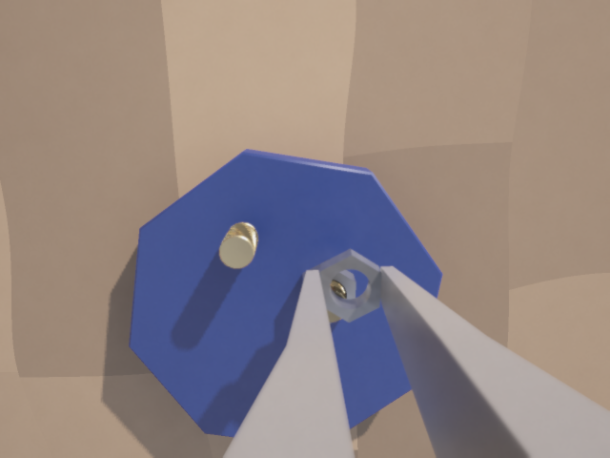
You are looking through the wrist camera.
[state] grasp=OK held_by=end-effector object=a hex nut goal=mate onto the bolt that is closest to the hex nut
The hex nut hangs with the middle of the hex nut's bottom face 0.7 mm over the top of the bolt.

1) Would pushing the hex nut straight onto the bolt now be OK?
Not yet. Swing the hex nut's tail end 2 degrees to the right and 4 degrees away from the viewer, pivoting on its leading end. Move the hex nut 5.4 mm to the left and 5.5 mm away from the viewer. Then slide it straight on.
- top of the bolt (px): x=331, y=307
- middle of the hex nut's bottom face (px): x=348, y=280
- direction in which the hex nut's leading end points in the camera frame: [0.04, -0.17, 0.98]
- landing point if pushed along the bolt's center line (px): x=348, y=279
